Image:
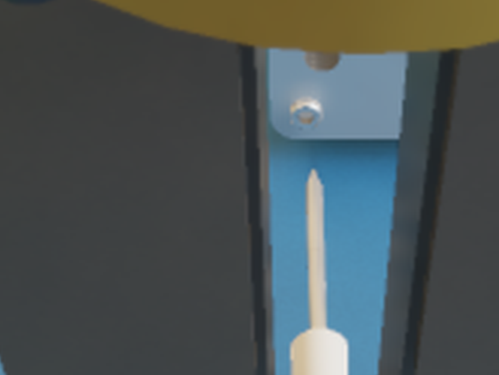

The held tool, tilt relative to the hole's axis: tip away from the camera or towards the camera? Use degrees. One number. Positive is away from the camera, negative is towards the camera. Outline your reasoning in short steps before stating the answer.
Tip at (313, 169)
30 mm back along its center line: (318, 337)
If it were straight, that would be at (314, 326)
The difference has a component of 11.9 px away from the camera
At about 5.37 px/mm, that's 11.9 / 5.37 = 2.2 mm
Its back end leans asin(2.2 / 30) = 4° that way, so its tip points towards the camera
Answer: -4

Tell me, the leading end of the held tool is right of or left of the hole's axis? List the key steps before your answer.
Tip at (313, 169), hole at (322, 56)
Gap along the axis ≈ 24.2 mm
Pushed straight in, it lands at (312, 59)
Its miss has a component of 9.6 px left
Scale that way ≈ 6.74 px/mm
Offset = 9.6 / 6.74 = 1.4 mm
Answer: Left
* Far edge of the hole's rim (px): (322, 71)
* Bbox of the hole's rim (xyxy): [304, 41, 340, 71]
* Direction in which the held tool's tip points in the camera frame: [-0.02, -0.86, 0.50]
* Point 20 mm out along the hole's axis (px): (323, 146)
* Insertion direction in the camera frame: [0.00, -0.82, 0.57]
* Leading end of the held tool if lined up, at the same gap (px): (323, 166)
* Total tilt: 4 degrees
